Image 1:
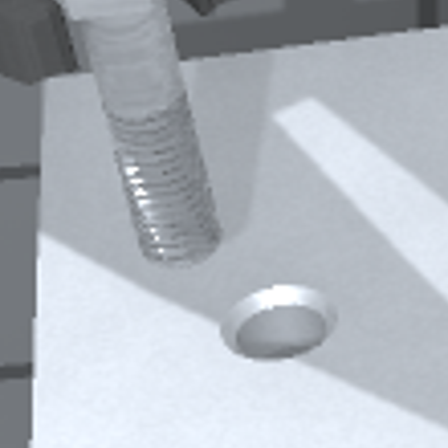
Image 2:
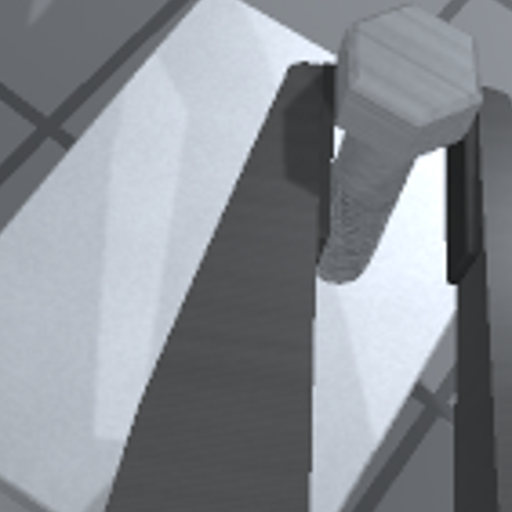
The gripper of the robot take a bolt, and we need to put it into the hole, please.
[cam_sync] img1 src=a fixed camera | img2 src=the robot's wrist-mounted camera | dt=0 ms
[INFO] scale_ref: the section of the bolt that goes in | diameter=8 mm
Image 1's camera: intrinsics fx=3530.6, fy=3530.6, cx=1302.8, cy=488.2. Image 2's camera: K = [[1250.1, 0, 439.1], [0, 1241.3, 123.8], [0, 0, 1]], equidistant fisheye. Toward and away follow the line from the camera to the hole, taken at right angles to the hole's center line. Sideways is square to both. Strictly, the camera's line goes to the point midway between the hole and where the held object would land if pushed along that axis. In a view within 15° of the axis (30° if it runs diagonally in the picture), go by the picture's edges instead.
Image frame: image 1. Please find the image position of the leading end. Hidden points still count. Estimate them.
[181, 244]

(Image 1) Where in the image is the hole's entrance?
[279, 323]

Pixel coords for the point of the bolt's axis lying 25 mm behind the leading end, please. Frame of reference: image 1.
[129, 39]

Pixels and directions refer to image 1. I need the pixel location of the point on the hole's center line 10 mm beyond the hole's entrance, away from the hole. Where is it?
[259, 245]

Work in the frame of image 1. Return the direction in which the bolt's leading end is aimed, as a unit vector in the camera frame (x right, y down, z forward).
[-0.03, 0.71, 0.70]

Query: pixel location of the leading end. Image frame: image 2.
[336, 255]

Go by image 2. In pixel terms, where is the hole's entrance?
[290, 222]

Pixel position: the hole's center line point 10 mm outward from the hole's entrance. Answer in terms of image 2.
[303, 183]

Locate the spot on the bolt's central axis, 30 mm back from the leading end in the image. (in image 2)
[393, 114]

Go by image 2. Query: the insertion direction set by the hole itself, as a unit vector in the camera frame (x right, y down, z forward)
[-0.25, 0.52, 0.81]

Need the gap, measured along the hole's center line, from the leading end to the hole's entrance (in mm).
7.7 mm

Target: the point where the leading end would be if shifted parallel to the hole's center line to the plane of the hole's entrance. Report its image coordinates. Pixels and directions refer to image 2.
[324, 282]

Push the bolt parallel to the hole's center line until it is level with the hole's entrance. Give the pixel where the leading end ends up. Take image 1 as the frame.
[198, 303]

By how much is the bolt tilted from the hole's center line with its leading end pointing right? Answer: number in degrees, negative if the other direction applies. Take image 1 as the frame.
-1

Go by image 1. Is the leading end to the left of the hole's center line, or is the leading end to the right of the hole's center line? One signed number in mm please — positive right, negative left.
-7.0

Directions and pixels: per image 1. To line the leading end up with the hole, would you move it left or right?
Right

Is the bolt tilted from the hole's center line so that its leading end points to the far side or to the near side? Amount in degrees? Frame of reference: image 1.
Far side, 1°

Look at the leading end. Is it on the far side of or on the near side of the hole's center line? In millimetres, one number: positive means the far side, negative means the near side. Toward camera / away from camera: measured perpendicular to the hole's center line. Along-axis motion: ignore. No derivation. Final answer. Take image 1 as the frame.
5.9
